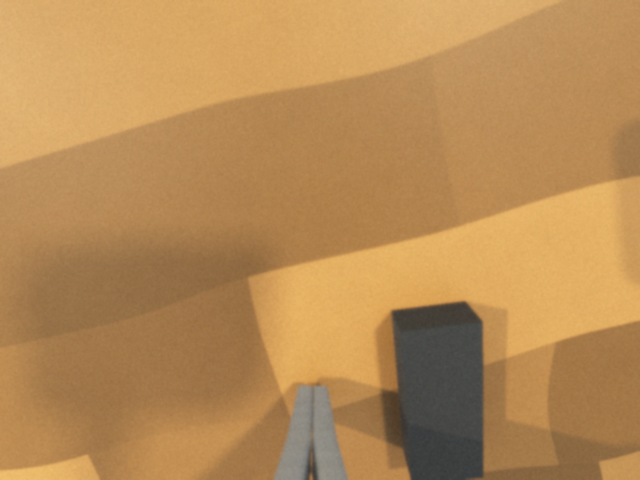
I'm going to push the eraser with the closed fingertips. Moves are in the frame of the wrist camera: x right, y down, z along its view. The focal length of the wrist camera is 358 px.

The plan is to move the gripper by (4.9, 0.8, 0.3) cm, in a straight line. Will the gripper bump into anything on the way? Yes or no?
Yes
